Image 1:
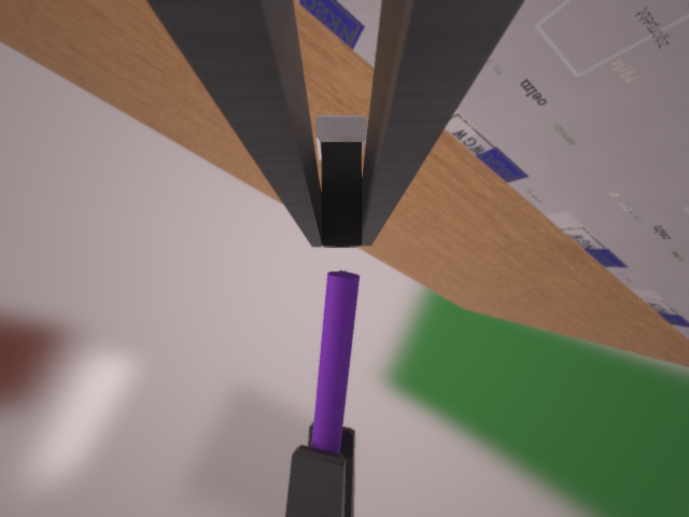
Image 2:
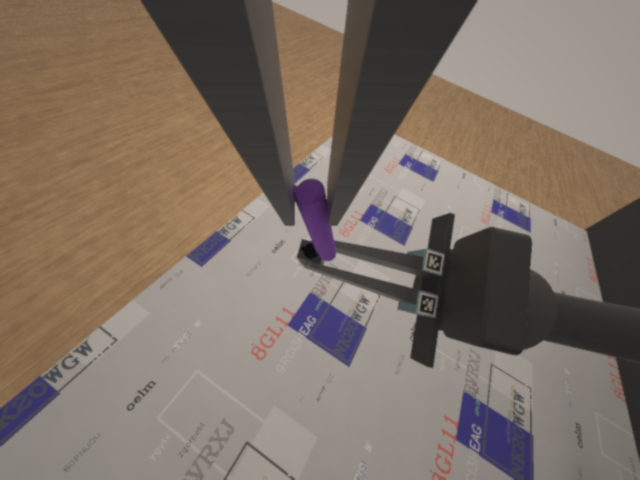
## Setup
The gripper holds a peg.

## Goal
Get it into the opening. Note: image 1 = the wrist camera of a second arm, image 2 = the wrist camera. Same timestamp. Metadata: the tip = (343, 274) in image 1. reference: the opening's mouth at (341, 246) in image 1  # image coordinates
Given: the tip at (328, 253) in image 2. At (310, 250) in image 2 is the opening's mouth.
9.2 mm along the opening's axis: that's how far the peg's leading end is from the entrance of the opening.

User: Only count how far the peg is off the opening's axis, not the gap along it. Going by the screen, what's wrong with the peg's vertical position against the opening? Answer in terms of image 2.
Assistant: It's low
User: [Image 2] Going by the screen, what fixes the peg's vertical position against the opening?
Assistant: Bring it higher
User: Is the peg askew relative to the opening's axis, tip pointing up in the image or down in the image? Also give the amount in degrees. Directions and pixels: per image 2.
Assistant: Down, 8 degrees
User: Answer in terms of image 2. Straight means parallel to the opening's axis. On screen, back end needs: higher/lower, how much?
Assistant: Lower, 8°
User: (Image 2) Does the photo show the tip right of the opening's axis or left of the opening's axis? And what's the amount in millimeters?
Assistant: Right, 11 mm
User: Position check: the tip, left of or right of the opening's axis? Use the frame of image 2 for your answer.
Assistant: Right
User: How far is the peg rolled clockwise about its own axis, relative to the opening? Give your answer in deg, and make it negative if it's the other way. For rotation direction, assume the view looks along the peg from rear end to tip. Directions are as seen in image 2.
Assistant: 0
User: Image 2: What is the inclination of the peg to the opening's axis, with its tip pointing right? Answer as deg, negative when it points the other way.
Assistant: +6
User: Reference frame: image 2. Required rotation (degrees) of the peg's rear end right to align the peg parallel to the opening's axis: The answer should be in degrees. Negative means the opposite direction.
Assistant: +6
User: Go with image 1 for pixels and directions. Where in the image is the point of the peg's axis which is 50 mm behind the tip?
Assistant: (329, 414)
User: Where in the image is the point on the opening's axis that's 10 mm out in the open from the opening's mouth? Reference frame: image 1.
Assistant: (341, 274)
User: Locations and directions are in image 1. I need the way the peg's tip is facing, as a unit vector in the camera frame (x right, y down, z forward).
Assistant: [0.10, -0.98, -0.17]
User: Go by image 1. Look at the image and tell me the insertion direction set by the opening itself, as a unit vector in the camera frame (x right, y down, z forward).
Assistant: [-0.01, -1.00, -0.04]
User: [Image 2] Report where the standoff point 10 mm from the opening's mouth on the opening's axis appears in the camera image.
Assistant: (310, 247)
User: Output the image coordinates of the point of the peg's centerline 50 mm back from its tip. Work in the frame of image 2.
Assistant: (318, 218)
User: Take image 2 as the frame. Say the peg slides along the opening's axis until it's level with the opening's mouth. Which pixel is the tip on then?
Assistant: (327, 255)
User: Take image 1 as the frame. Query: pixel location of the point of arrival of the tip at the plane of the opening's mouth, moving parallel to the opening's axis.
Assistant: (343, 245)
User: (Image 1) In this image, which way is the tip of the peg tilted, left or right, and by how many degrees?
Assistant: Right, 6 degrees
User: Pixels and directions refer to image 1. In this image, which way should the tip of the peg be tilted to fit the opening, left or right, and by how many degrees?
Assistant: Left, 6 degrees
